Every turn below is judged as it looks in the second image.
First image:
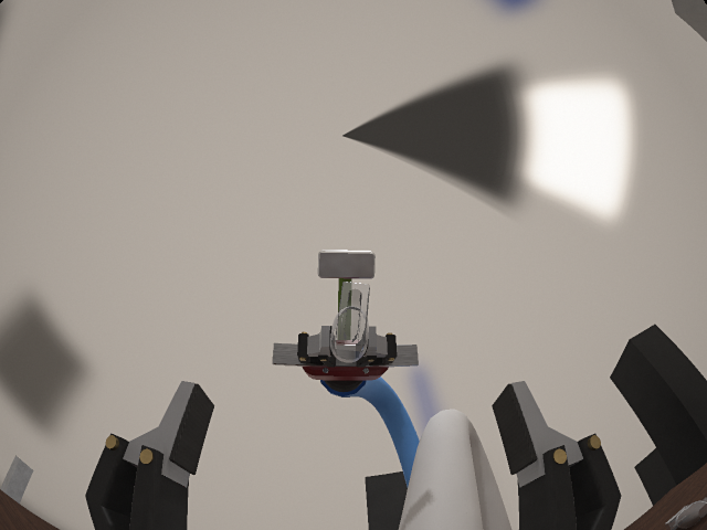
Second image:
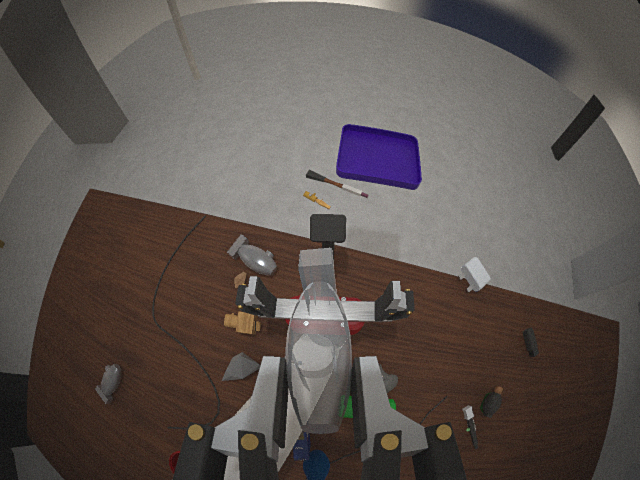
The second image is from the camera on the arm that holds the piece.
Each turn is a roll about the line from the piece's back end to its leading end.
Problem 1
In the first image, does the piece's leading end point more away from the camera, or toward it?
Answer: toward
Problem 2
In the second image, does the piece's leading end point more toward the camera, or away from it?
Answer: away
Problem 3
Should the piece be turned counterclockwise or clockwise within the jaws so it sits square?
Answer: clockwise
